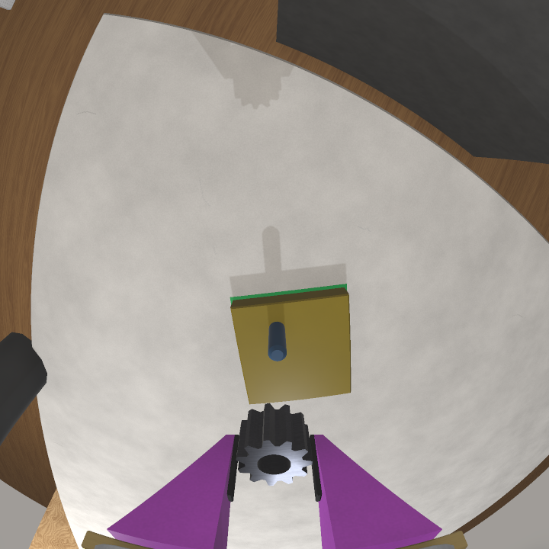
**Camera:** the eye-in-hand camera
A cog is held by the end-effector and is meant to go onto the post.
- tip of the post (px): (277, 355)
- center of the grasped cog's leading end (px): (274, 427)
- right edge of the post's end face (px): (283, 355)
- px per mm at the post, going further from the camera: 1.6
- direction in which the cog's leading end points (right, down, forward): [0.00, -0.26, 0.97]
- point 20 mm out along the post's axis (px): (277, 375)
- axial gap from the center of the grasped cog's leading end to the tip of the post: 0.0620 m
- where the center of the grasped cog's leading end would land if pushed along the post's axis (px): (274, 348)
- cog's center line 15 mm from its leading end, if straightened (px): (274, 458)

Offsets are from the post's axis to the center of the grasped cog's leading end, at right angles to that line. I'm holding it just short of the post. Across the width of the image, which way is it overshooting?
To the left.

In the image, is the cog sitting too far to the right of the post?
No

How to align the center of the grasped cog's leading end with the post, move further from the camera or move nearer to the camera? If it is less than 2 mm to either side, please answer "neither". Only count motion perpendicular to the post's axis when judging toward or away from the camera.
further

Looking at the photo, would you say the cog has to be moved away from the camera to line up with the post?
Yes
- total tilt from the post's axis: 0°
